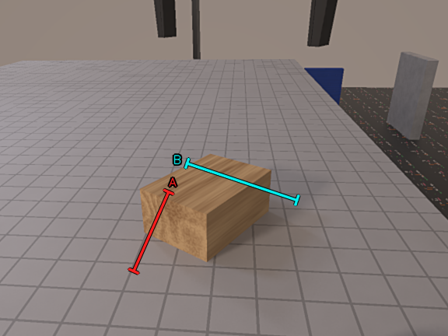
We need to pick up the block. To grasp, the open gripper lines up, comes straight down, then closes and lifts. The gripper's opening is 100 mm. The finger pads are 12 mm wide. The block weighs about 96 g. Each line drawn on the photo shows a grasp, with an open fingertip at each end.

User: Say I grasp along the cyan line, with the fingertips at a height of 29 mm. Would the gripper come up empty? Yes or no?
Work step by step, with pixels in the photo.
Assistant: Open fingertips: (187, 163) and (296, 200)
Way in: clear.
The fingers overlap it by 6 mm from their tips.
Width at the pads: 56 mm
Once gripped, the pads press on it head-on.
Weight: about 96 g
Center of mass: (208, 200), 22 mm horizontally from the middle of where it's gripped
The pads can hold that.
Answer: No
